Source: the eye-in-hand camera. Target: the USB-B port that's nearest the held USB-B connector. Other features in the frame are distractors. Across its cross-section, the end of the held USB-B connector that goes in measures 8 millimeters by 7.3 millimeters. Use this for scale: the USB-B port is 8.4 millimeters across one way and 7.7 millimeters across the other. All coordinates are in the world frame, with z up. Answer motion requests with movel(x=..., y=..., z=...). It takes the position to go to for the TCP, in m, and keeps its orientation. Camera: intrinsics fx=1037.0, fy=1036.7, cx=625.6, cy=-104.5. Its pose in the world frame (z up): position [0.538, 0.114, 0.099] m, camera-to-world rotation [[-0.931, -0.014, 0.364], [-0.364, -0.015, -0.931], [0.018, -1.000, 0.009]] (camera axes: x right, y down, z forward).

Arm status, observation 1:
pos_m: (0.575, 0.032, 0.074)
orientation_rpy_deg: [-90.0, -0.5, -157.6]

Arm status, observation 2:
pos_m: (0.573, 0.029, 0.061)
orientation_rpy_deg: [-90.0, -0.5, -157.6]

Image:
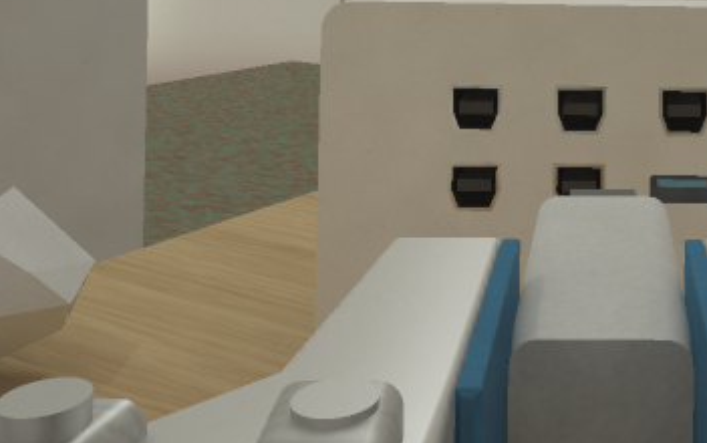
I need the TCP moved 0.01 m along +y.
movel(x=0.573, y=0.039, z=0.061)
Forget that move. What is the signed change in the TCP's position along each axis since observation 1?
(-0.002, -0.003, -0.013)
